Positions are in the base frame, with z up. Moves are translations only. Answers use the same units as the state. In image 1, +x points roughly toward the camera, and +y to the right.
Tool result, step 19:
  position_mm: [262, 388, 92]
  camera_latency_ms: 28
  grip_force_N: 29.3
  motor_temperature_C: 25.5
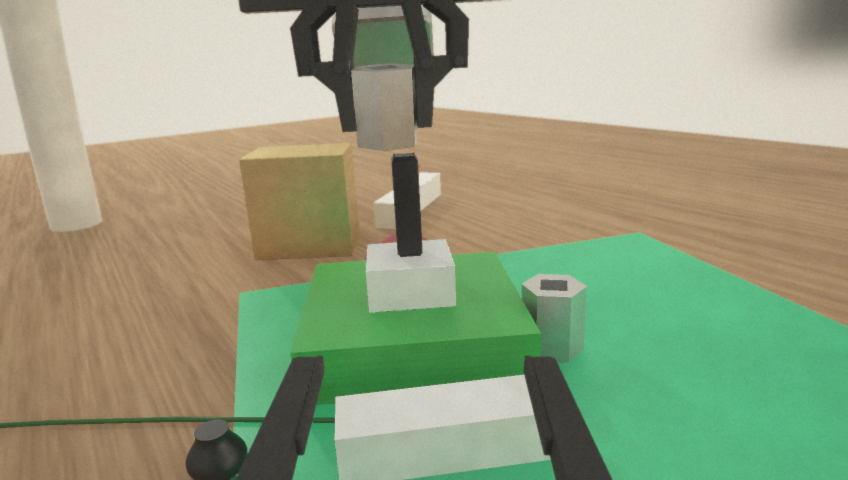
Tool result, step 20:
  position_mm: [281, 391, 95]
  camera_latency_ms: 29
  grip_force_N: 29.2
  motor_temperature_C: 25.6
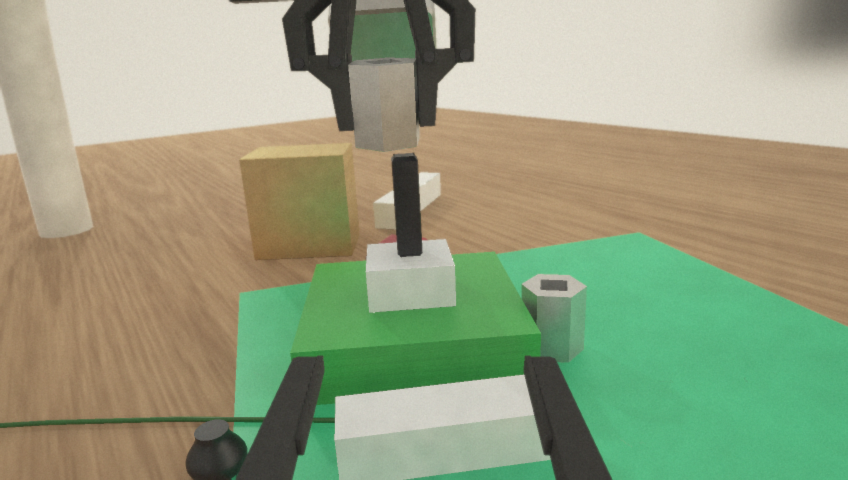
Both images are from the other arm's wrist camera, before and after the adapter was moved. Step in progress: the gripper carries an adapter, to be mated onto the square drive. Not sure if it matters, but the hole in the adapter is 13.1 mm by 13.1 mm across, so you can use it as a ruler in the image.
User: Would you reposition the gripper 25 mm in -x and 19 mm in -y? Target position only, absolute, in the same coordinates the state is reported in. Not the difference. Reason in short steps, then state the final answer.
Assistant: Now at [281, 391, 95]
Move by [-25, -19, 0]
x: 281 - 25 = 256
y: 391 - 19 = 372
z: 95 + 0 = 95
Final answer: [256, 372, 95]
